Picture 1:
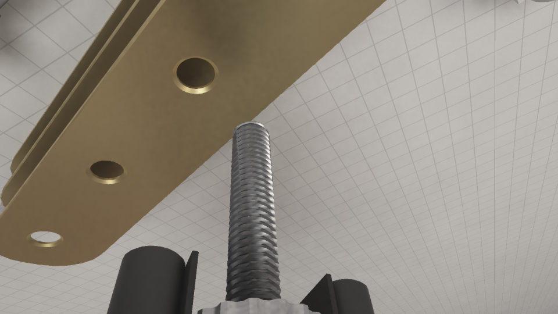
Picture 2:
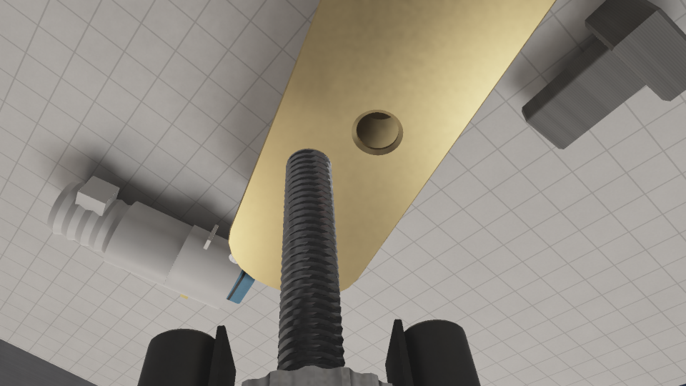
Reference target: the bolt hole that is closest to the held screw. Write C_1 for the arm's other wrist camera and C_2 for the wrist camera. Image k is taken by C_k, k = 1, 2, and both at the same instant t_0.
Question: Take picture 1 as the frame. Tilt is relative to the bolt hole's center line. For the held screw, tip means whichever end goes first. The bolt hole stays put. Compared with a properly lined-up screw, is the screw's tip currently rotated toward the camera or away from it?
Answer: The tip is rotated 8.5° away from the camera.
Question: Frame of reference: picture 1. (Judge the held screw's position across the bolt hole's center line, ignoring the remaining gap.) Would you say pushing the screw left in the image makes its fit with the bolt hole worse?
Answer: No
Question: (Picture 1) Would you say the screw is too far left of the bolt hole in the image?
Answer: No
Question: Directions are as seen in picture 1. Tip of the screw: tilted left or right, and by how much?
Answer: Right by 7.3°
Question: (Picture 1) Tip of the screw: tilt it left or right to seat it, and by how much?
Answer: Left by 7.3°
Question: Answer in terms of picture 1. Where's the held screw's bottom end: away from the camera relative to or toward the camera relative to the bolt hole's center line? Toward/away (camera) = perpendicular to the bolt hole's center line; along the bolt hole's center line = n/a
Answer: away
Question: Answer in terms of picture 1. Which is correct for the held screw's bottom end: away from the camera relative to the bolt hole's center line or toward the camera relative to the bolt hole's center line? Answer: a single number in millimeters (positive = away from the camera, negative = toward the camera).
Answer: 7
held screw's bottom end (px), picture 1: (251, 134)
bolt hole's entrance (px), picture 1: (196, 75)
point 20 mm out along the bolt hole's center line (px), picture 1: (200, 125)
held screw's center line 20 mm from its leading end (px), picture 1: (251, 189)
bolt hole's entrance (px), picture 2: (377, 133)
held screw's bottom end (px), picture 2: (308, 165)
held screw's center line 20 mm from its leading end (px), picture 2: (309, 232)
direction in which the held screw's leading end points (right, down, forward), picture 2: [-0.07, -0.67, 0.74]
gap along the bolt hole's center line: 19 mm
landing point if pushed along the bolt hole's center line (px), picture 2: (321, 124)
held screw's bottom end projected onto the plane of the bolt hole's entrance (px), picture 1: (242, 89)
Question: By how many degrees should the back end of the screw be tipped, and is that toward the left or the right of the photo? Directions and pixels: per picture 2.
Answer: 10.6°, toward the left.
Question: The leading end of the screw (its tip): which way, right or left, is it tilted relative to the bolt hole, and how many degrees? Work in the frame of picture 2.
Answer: Left, 10.6°
